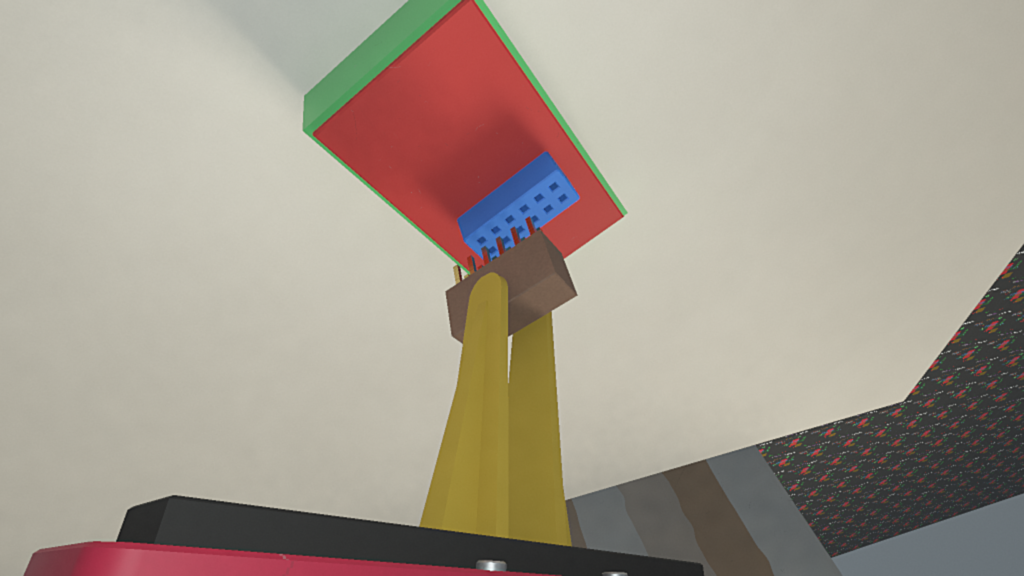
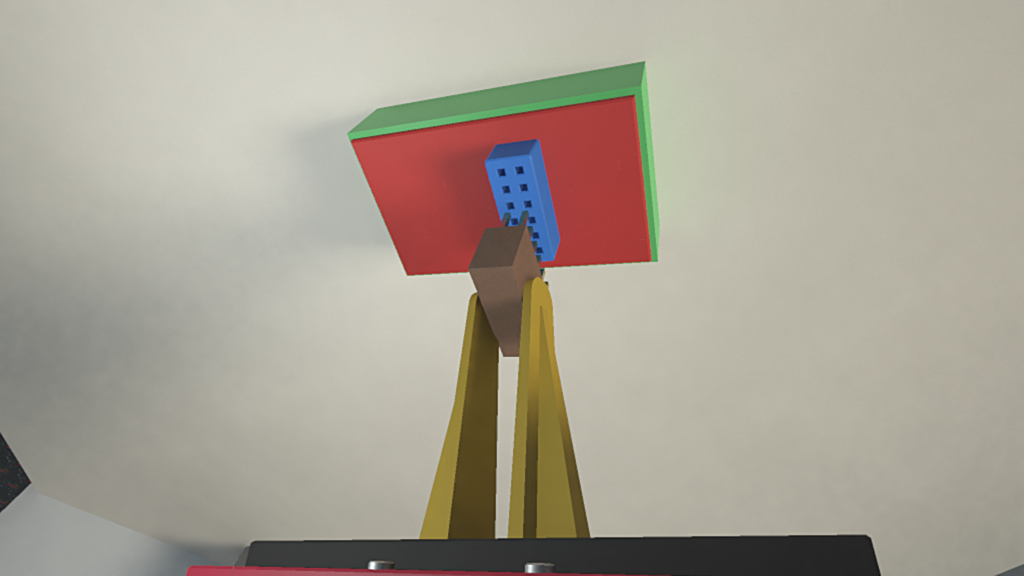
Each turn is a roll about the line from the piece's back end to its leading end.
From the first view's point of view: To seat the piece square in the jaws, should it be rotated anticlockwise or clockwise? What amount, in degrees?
12 degrees anticlockwise

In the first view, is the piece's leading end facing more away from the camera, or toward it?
away

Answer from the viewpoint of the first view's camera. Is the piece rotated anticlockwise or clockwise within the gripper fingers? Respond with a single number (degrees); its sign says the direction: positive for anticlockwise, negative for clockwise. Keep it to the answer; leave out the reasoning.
-12
